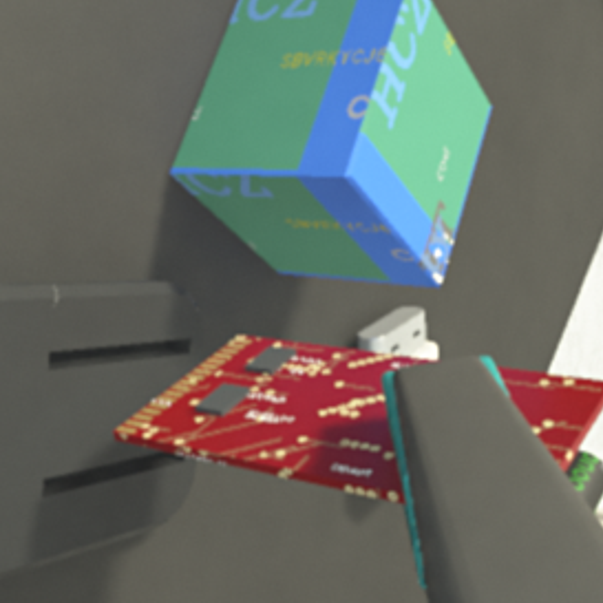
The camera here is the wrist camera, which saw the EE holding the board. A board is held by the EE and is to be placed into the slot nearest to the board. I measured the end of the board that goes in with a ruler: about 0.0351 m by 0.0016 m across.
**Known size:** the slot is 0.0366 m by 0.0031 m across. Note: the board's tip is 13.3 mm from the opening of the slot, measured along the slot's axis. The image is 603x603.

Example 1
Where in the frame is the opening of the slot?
(125, 353)

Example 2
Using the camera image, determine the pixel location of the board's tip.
(181, 383)

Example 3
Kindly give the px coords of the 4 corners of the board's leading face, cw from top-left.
(112, 431), (238, 335), (240, 342), (114, 439)

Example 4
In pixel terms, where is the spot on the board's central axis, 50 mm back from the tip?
(451, 428)

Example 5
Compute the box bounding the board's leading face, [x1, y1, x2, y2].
[112, 335, 240, 439]

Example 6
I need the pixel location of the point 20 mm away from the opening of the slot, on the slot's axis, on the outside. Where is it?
(212, 367)

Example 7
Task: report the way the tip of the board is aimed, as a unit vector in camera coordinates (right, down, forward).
[-0.80, -0.06, 0.60]

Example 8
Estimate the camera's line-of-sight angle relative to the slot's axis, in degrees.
47 deg

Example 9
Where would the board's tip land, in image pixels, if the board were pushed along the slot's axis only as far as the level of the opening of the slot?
(124, 373)

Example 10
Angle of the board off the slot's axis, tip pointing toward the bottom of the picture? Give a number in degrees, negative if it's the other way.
1

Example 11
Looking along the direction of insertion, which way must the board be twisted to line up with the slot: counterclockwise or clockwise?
clockwise

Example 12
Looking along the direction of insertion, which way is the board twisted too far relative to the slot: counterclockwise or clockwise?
counterclockwise

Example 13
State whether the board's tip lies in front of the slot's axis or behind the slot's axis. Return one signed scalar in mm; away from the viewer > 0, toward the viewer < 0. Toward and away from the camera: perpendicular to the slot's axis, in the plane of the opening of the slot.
1

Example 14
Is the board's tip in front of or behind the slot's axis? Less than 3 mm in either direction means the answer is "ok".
ok
